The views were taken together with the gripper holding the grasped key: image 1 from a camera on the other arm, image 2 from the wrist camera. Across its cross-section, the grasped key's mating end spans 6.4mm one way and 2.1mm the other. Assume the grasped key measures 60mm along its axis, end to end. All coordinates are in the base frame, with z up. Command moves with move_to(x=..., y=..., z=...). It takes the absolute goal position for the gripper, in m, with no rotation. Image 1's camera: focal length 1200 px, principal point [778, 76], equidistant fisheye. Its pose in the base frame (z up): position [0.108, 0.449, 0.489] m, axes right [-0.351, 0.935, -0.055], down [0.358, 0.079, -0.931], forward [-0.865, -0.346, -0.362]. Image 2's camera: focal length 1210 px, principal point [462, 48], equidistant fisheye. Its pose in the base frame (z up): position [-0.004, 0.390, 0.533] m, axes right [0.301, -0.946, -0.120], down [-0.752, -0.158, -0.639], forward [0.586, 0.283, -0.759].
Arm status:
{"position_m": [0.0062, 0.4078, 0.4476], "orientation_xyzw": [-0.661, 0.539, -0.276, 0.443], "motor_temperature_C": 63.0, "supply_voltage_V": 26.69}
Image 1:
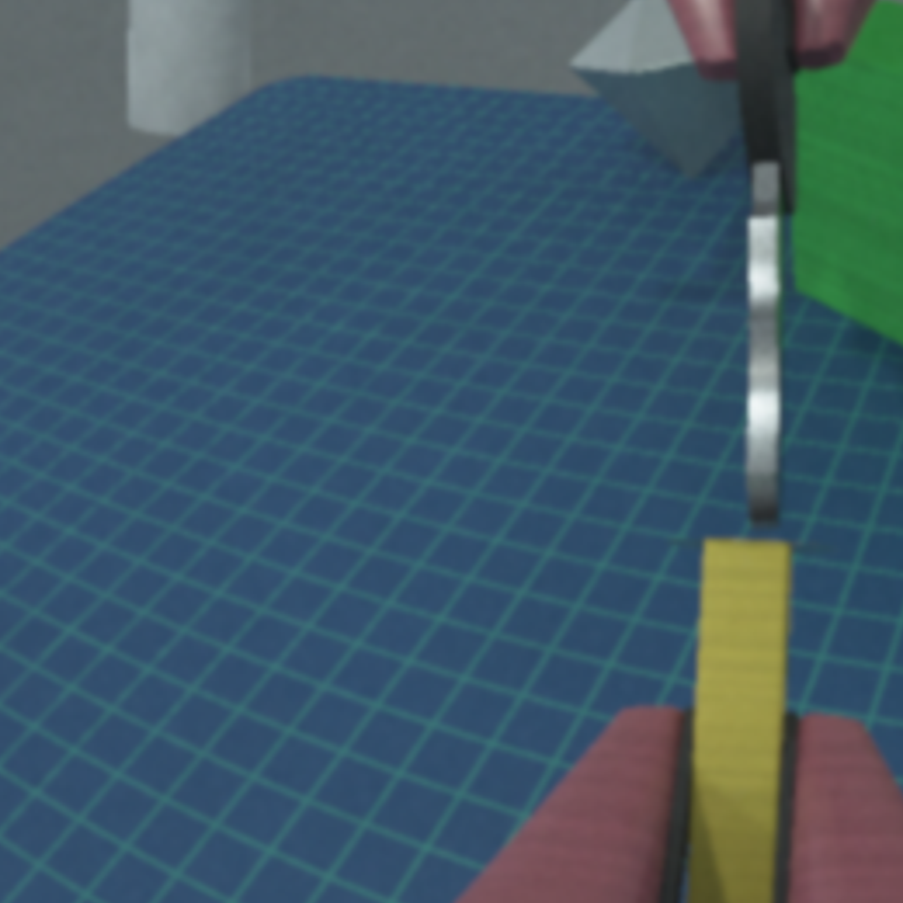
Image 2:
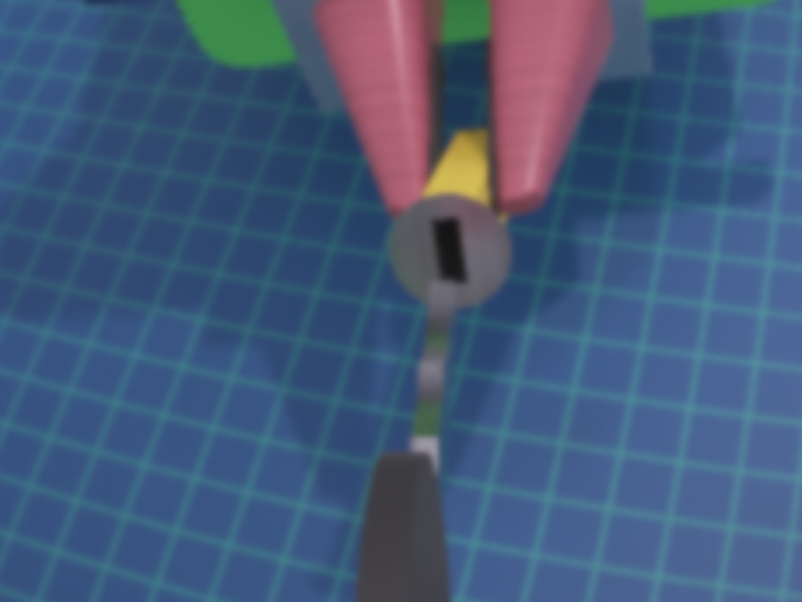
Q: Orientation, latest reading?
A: [-0.661, 0.539, -0.276, 0.443]
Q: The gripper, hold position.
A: move_to(x=0.0062, y=0.4078, z=0.4476)
